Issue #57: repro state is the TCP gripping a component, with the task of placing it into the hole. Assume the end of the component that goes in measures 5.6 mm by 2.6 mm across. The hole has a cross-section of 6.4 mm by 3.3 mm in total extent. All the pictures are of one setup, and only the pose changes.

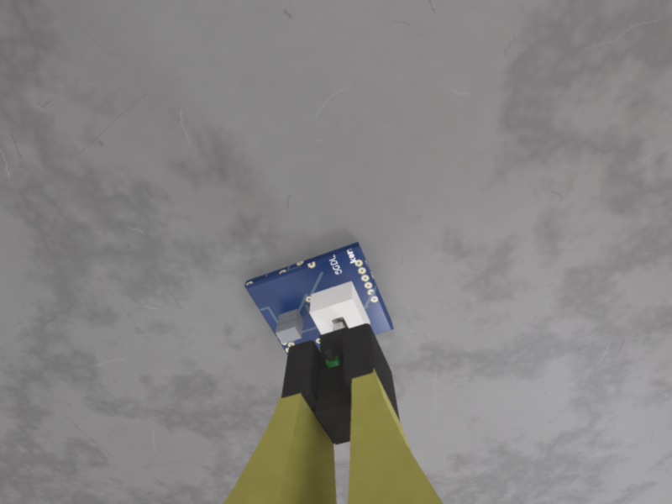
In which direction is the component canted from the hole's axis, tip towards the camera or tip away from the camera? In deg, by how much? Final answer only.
0°

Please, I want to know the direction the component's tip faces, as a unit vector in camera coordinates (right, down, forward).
[0.00, -0.49, 0.87]

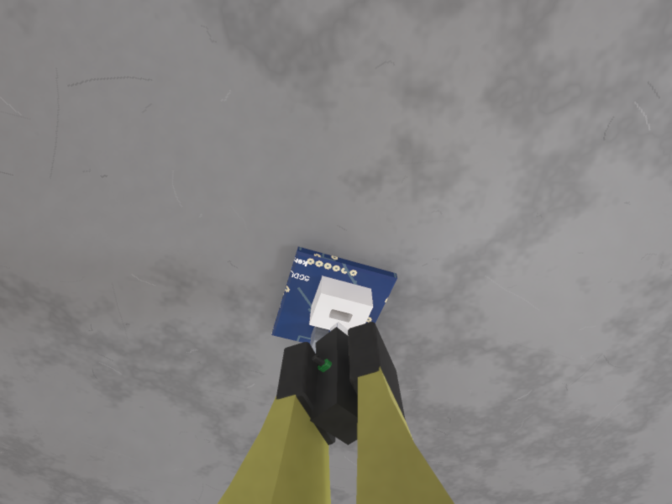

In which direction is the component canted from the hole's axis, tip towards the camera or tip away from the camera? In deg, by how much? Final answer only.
away, 2°

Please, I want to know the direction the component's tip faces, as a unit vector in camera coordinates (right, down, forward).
[0.00, -0.49, 0.87]

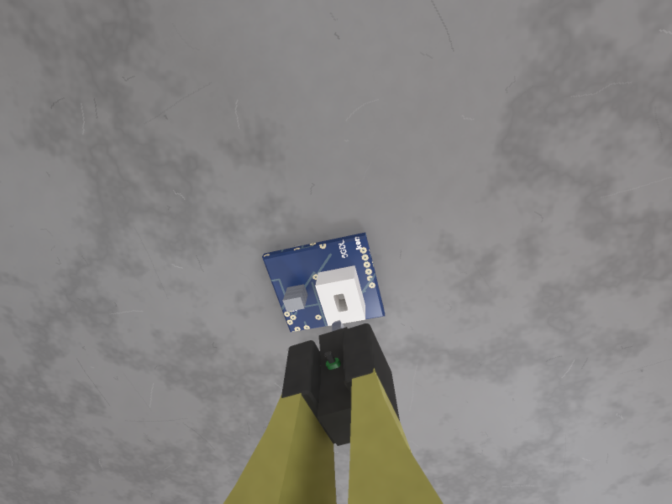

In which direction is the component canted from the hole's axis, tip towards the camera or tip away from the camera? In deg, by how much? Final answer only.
towards, 6°

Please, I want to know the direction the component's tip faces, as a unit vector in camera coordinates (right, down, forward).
[-0.02, -0.54, 0.84]

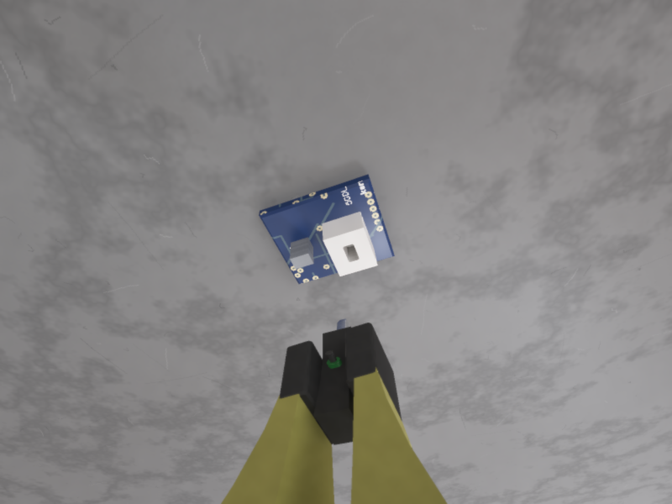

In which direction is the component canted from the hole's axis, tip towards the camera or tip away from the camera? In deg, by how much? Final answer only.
away, 7°

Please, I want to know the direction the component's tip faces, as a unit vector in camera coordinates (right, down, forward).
[0.05, -0.55, 0.84]

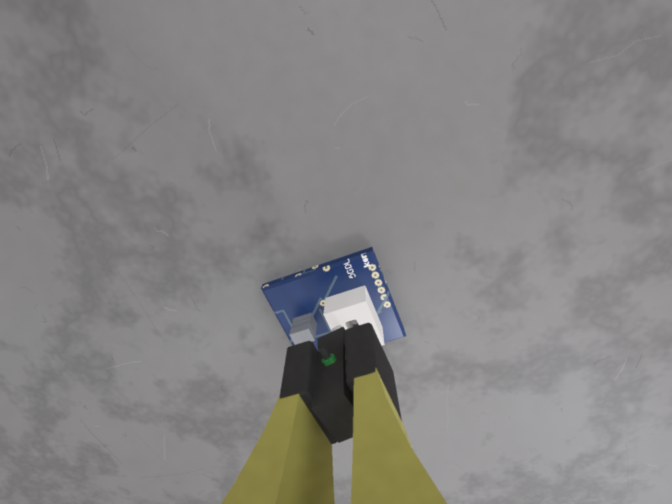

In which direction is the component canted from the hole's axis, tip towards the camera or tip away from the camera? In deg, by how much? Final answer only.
away, 1°

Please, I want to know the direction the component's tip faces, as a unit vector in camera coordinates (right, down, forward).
[0.01, -0.41, 0.91]

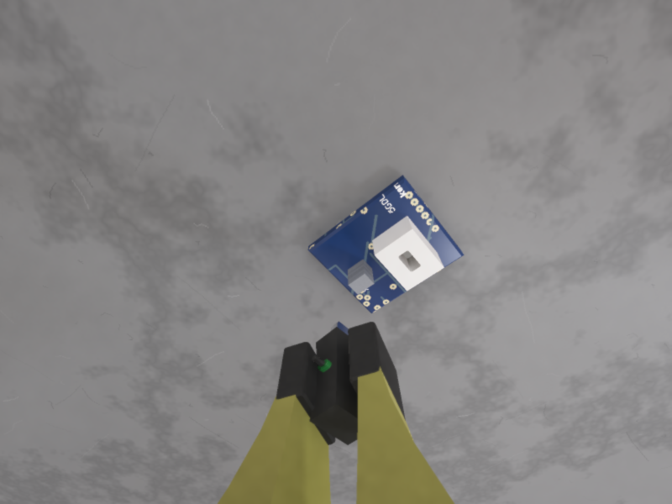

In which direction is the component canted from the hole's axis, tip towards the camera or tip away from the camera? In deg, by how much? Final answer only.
0°

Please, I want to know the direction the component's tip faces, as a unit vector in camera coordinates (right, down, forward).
[0.01, -0.50, 0.87]

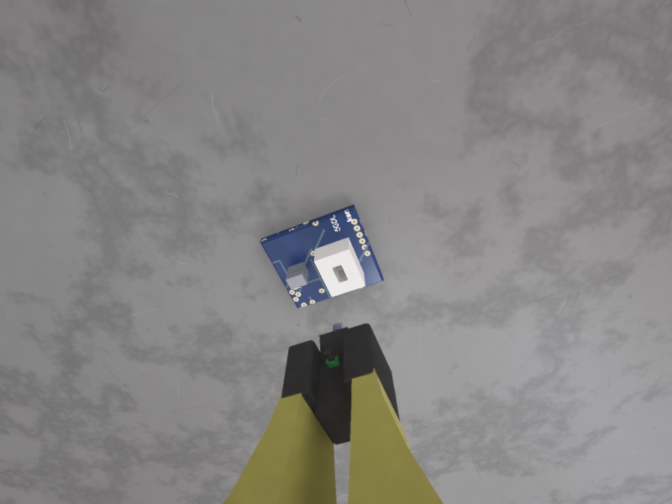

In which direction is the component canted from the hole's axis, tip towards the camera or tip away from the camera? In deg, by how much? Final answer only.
0°

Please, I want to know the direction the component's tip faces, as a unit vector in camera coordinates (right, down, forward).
[0.00, -0.49, 0.87]

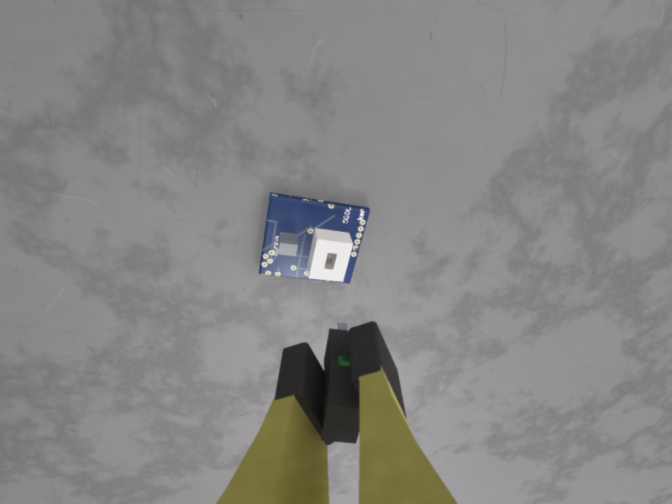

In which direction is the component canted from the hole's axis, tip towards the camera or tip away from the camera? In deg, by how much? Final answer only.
away, 2°

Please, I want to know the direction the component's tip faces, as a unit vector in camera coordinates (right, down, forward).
[0.00, -0.49, 0.87]
